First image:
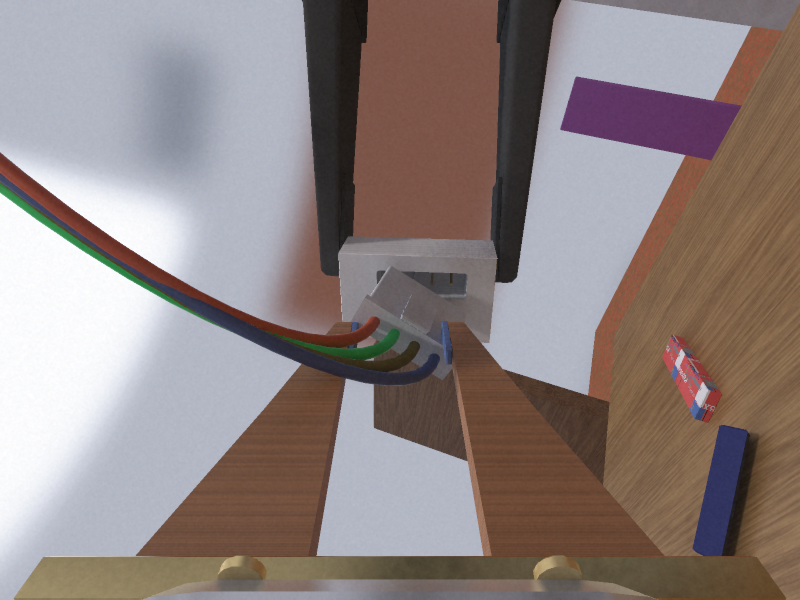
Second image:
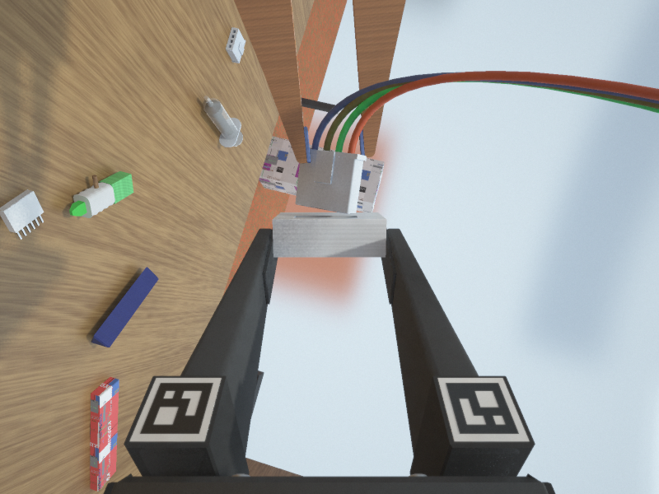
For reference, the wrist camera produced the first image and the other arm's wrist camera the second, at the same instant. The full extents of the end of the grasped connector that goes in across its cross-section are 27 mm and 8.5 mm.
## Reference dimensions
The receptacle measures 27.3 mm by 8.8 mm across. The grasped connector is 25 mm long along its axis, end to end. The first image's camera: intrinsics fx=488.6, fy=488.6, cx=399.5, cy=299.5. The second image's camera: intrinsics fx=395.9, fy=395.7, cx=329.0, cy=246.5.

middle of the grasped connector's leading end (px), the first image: (421, 299)
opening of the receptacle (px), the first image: (421, 285)
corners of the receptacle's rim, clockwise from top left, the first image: (376, 270), (467, 273), (466, 300), (377, 296)
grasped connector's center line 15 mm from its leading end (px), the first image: (412, 322)
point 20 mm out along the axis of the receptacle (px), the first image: (417, 316)
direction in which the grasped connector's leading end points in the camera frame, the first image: [0.22, -0.42, 0.88]
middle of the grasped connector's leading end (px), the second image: (325, 208)
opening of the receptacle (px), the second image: (325, 216)
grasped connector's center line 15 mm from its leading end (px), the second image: (329, 174)
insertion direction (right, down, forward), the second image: [0.00, 0.98, 0.19]
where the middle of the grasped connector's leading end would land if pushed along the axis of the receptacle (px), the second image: (325, 215)
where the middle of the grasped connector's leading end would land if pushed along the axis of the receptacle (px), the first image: (422, 295)

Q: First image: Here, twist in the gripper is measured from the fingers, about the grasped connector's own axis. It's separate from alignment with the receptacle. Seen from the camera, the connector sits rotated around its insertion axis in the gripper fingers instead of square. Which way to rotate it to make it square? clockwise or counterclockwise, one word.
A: counterclockwise

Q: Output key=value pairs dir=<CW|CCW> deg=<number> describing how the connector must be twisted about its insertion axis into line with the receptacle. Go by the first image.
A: dir=CCW deg=29.5

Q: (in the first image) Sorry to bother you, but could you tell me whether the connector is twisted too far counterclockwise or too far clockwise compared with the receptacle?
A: Clockwise

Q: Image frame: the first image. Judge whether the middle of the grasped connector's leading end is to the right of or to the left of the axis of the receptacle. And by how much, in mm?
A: 0.6 mm right

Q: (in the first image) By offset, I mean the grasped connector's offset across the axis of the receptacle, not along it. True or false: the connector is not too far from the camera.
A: False

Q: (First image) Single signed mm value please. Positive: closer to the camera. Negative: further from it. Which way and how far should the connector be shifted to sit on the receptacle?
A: 3.2

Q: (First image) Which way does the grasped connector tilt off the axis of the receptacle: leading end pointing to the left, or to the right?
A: right

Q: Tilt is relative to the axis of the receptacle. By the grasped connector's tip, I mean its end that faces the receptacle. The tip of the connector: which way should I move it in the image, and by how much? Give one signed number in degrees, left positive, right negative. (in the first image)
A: 7.4°

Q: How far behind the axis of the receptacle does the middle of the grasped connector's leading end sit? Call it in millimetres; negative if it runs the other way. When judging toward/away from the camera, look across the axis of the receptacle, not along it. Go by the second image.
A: 3.2

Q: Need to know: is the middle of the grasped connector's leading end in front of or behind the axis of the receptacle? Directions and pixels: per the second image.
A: behind
